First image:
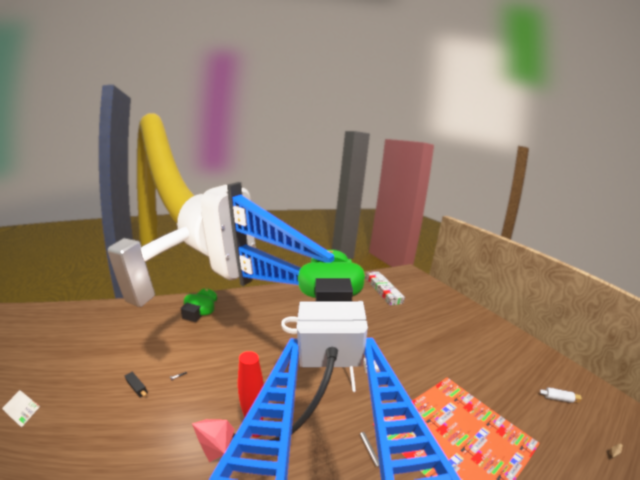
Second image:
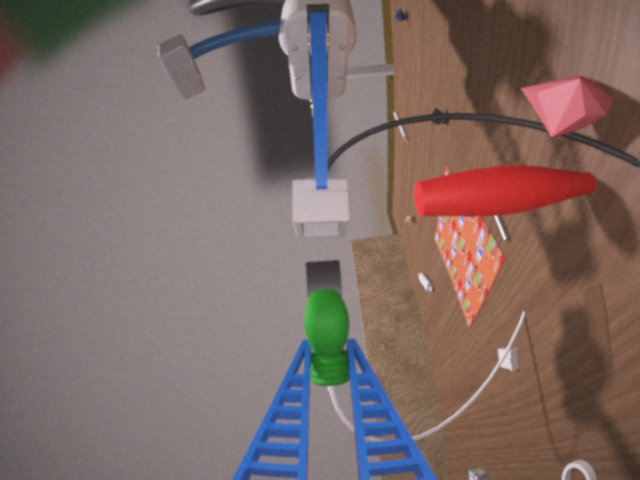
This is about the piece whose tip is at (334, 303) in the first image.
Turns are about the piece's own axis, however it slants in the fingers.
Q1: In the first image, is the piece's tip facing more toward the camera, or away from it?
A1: Toward
